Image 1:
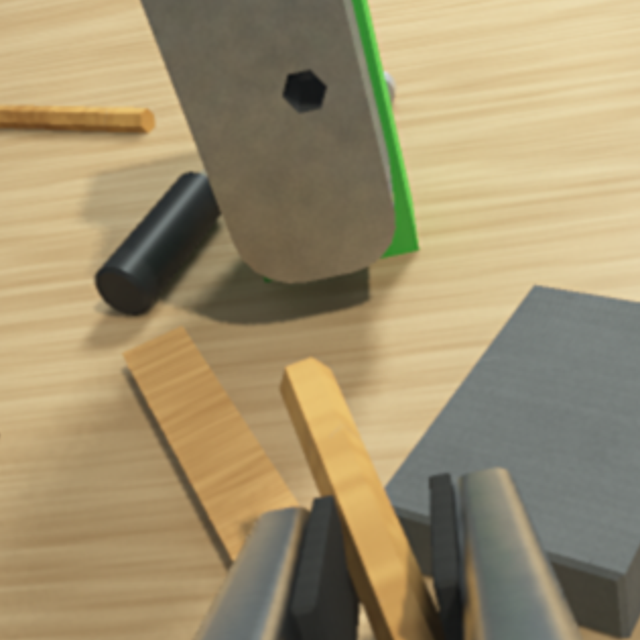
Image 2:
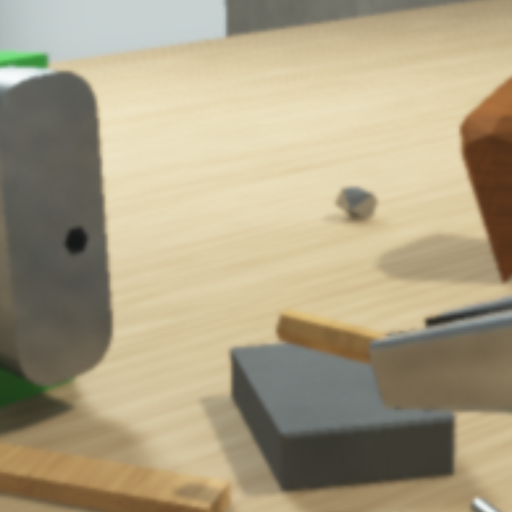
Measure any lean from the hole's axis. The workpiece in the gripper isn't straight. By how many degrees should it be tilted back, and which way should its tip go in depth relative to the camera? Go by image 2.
16°, tip away from the camera
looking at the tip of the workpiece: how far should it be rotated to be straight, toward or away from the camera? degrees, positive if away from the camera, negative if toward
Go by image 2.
+16°
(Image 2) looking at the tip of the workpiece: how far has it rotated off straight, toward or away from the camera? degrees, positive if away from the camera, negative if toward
-16°
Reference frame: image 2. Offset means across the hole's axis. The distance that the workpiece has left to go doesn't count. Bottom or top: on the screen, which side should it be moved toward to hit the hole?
top
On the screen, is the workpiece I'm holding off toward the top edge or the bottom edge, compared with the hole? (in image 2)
bottom
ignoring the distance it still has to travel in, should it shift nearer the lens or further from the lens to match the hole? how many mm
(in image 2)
nearer the lens, 2 mm
